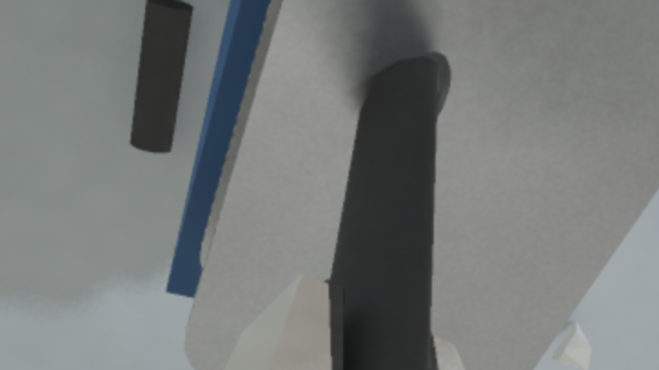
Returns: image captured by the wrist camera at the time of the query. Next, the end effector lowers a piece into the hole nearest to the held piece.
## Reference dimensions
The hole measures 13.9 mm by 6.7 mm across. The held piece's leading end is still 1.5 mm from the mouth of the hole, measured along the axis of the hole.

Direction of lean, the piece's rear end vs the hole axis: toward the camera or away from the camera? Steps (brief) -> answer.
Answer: If it were straight, the piece would be seen about 32° from end-on
It's seen about 30° from end-on
Its rear end leans 32 - 30 = 2° toward the camera, so its tip points away from the camera
=> toward
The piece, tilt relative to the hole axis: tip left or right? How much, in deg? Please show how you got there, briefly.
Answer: Tip at [397, 98]
30 mm back along its center line: [379, 259]
If it were straight, that would be at [417, 266]
The difference has a component of 35.8 px left
At about 10.77 px/mm, that's 35.8 / 10.77 = 3.3 mm
Its rear end leans asin(3.3 / 30) = 6° that way, so its tip points right
=> right, 6°
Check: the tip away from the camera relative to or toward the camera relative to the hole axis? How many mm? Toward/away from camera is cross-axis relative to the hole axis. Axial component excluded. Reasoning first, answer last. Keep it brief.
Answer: Tip at [397, 98], hole at [418, 100]
Gap along the axis ≈ 1.5 mm
Pushed straight in, it lands at [396, 92]
Its miss has a component of 11.0 px toward the camera
Scale that way ≈ 6.94 px/mm
Offset = 11.0 / 6.94 = 1.6 mm
=> toward, 1.6 mm
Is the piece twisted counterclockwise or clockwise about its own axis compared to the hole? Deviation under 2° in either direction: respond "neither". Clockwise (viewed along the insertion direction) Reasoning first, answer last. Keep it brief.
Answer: Across its tip, its midline runs from [376, 83] to [417, 112]
Matched to the hole, that would run from [372, 90] to [421, 106]
So it's rolled about 18° clockwise
=> clockwise
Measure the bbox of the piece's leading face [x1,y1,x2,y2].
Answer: [358, 56, 438, 137]
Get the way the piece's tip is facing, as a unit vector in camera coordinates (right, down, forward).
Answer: [0.10, -0.59, 0.80]
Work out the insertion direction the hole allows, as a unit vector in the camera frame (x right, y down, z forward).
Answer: [-0.02, -0.62, 0.79]
